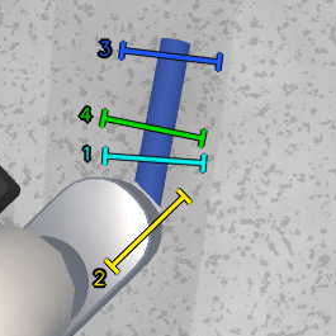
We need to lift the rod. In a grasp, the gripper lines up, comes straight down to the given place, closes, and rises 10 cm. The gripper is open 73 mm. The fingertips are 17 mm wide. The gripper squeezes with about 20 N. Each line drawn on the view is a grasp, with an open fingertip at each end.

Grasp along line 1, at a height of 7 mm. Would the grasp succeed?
Yes
